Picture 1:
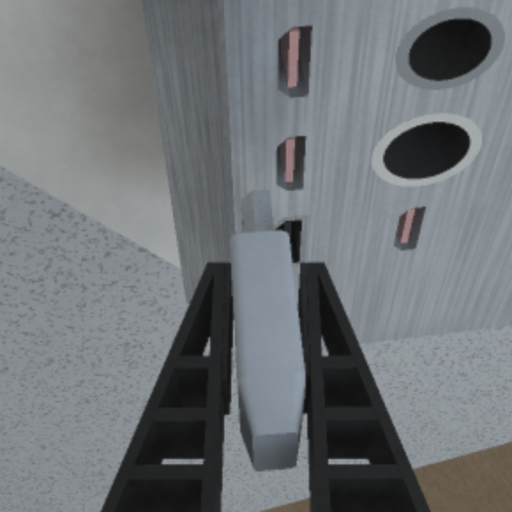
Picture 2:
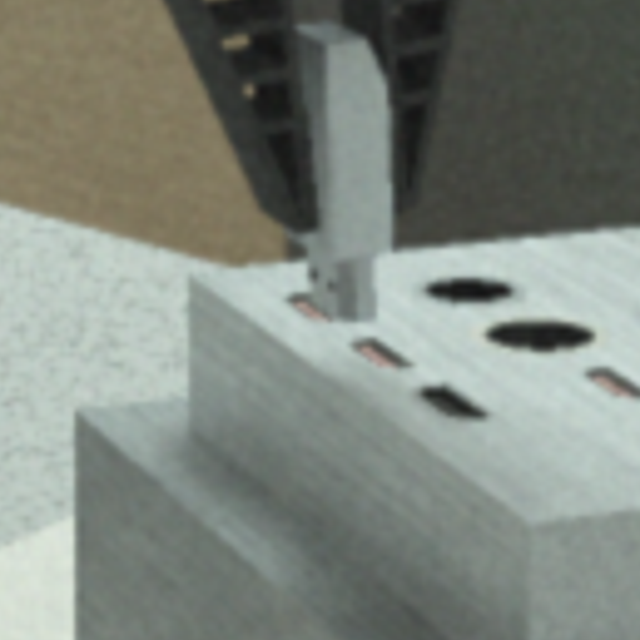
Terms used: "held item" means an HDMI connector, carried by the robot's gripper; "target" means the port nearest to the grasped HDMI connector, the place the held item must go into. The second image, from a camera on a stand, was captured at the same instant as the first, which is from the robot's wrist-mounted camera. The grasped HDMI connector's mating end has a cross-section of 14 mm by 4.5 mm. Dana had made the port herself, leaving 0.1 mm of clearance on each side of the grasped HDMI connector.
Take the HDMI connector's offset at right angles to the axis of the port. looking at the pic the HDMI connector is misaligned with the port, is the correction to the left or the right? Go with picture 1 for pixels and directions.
to the right
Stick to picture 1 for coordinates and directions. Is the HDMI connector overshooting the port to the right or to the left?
left
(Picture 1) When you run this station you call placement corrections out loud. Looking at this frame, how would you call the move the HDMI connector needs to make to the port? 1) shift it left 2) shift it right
2
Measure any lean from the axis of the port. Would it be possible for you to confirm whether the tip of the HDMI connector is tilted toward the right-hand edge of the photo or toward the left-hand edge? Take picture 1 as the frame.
It is tilted toward the right-hand edge.
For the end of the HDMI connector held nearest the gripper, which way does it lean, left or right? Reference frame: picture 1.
left
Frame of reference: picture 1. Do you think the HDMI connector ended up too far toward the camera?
No
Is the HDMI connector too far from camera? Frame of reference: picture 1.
Yes
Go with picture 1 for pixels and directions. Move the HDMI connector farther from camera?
No
